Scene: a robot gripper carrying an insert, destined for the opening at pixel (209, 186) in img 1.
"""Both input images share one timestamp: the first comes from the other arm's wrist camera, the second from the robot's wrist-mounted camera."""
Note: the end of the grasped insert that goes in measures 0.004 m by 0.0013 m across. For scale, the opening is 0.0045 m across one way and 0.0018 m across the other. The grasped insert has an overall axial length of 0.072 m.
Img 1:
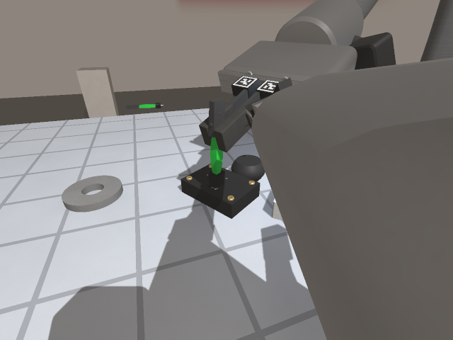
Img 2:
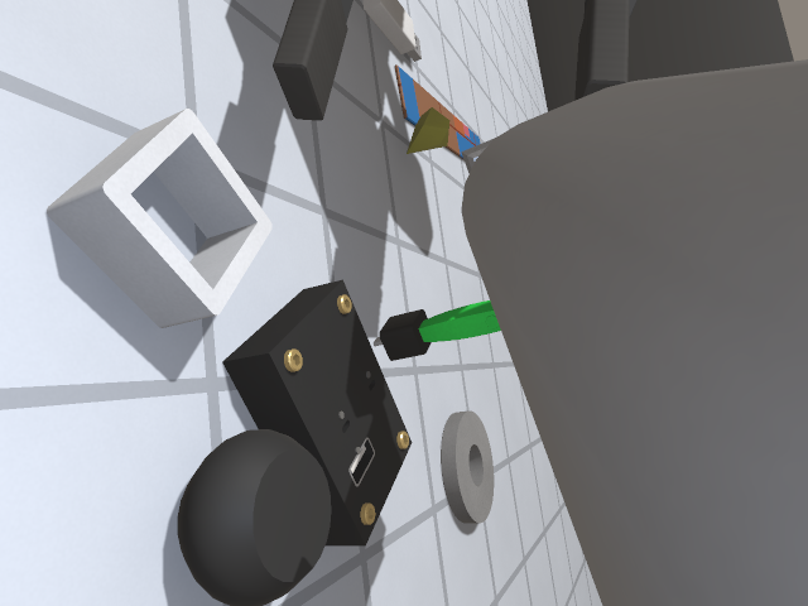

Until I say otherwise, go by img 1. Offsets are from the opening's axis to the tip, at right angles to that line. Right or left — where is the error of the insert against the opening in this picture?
Right

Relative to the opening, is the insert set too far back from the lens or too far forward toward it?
Too far forward toward the lens, 10.9 mm.

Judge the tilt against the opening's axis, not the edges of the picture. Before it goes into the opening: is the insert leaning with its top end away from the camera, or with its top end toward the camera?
toward

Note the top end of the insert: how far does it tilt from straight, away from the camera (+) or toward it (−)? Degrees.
-2°
